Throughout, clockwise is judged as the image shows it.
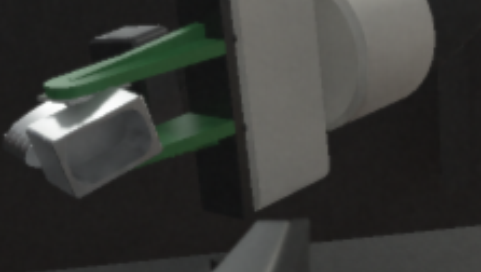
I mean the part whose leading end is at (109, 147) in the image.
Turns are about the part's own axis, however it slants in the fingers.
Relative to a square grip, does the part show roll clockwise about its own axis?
No
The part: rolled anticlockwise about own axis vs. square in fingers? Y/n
Yes
